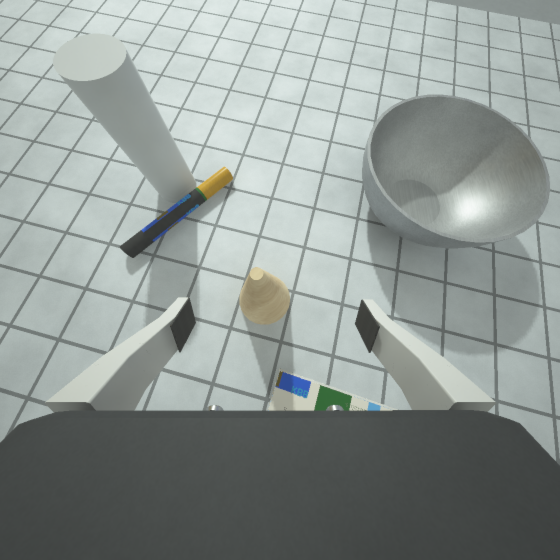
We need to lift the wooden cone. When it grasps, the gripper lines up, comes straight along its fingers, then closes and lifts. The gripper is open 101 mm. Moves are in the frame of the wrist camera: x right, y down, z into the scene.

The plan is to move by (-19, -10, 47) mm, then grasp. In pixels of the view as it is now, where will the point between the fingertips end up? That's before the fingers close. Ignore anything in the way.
(254, 290)

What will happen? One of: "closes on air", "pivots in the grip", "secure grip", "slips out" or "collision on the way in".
secure grip
